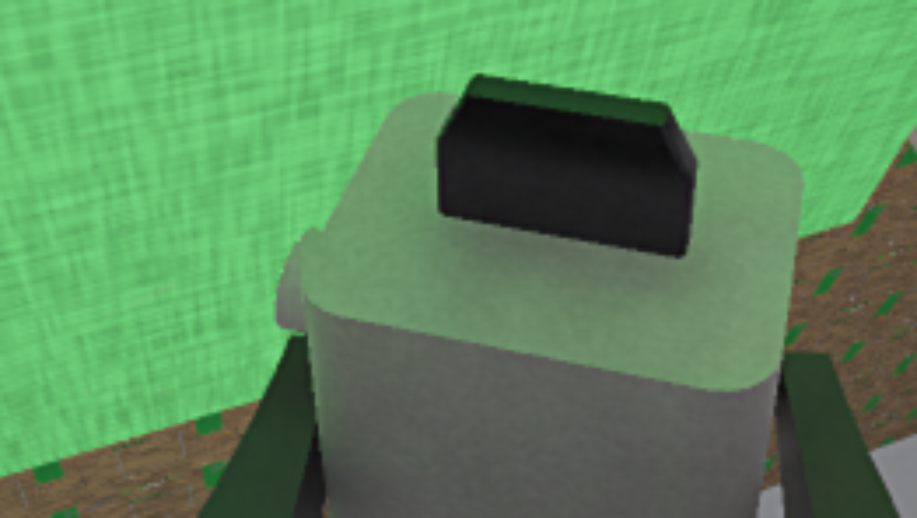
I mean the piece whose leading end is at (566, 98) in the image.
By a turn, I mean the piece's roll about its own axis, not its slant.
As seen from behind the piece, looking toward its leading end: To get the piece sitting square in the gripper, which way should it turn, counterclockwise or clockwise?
Clockwise
